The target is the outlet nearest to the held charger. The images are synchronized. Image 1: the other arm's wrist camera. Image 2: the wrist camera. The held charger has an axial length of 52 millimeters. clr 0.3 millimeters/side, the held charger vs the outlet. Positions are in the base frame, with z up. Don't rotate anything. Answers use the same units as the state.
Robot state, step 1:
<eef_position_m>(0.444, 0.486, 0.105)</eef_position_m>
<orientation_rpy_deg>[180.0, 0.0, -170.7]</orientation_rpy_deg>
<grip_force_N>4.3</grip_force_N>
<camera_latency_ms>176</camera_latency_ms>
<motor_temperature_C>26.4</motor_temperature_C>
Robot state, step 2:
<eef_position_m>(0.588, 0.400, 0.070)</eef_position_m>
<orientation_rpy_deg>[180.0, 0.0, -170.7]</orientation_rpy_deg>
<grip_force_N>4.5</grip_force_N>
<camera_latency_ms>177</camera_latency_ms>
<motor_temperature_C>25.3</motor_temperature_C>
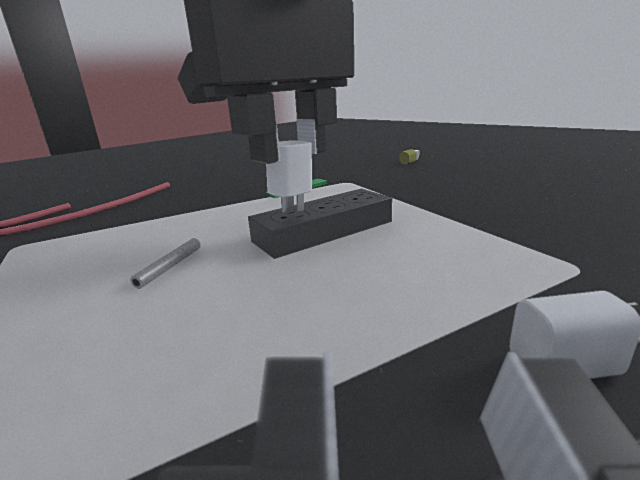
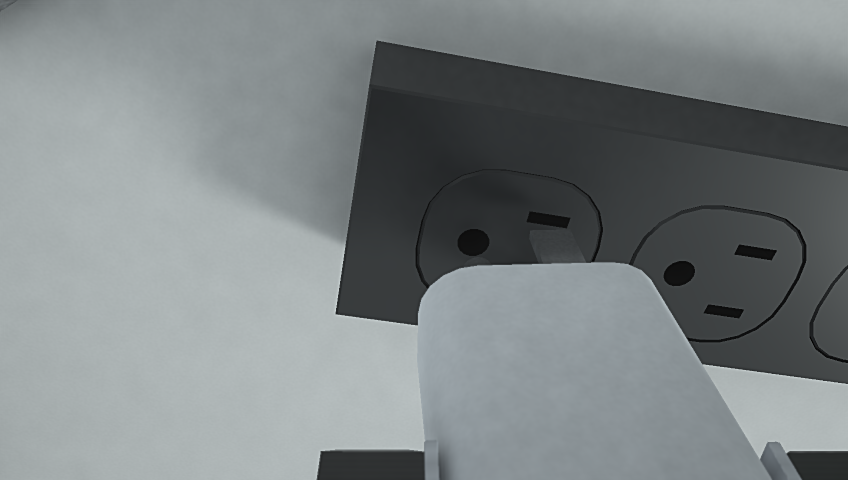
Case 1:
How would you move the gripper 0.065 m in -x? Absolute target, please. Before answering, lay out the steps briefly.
Now at (0.588, 0.400, 0.070)
Move by (-0.065, 0.000, 0.000)
x: 0.588 - 0.065 = 0.523
y: 0.400 + 0.000 = 0.400
z: 0.070 + 0.000 = 0.070
Answer: (0.523, 0.400, 0.070)
